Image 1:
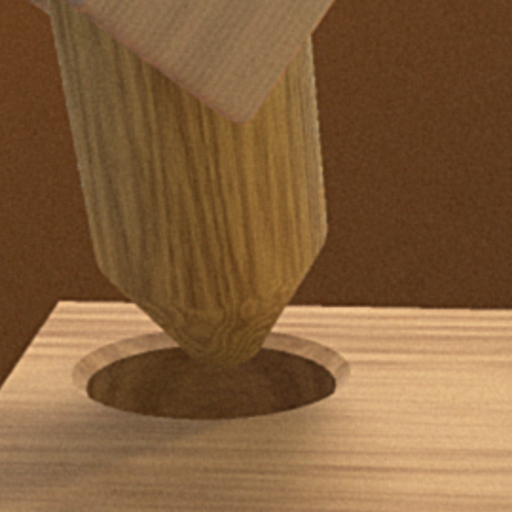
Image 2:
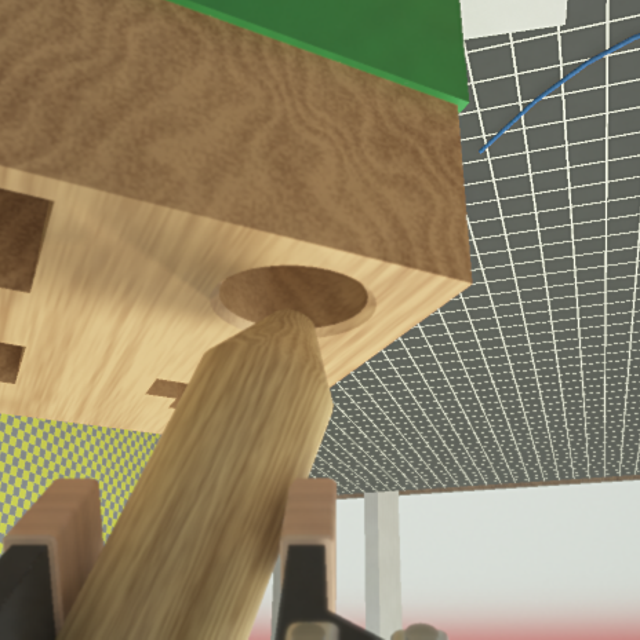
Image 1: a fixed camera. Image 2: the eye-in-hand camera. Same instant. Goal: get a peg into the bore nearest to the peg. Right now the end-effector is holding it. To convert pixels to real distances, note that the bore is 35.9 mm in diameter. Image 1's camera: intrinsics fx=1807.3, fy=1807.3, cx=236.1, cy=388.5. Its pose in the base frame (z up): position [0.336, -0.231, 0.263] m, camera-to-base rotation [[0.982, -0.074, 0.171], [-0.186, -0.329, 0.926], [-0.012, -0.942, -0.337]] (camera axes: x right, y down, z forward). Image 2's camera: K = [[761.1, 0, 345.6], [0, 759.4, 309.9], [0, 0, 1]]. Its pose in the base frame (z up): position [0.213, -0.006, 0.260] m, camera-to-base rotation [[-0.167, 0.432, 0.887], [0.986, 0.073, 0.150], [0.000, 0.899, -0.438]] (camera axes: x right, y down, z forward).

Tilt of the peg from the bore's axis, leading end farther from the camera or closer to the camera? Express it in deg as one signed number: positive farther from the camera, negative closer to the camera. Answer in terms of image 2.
11
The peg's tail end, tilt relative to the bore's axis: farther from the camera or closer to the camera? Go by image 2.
closer
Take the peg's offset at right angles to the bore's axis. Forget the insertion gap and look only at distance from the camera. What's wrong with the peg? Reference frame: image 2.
Too far from the camera.
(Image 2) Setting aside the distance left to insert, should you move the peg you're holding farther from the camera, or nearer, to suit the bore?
Nearer
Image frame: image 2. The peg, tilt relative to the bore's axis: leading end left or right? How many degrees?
right, 18°
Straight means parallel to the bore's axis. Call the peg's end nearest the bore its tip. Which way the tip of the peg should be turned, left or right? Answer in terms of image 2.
It should be turned to the left.
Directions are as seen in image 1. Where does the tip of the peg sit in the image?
(224, 343)
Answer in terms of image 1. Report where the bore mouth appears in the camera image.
(211, 370)
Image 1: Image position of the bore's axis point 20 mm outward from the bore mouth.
(208, 234)
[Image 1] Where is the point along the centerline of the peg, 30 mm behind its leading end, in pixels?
(201, 166)
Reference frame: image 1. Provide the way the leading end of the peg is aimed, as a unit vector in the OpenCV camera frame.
[0.10, 0.76, 0.64]
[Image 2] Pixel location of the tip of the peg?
(294, 323)
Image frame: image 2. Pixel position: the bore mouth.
(293, 305)
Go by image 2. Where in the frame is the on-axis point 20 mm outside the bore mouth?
(291, 383)
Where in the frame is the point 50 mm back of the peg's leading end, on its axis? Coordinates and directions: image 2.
(211, 511)
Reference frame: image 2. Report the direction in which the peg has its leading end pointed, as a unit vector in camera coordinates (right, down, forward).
[0.29, -0.75, 0.59]
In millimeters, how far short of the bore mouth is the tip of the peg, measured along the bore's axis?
3.8 mm
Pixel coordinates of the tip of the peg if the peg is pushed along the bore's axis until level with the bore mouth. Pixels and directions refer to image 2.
(294, 309)
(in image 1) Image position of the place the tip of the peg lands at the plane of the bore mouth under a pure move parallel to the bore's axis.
(225, 368)
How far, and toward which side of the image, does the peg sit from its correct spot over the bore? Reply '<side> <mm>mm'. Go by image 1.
right 2.0mm
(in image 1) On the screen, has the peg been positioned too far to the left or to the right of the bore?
It has been positioned too far to the right.
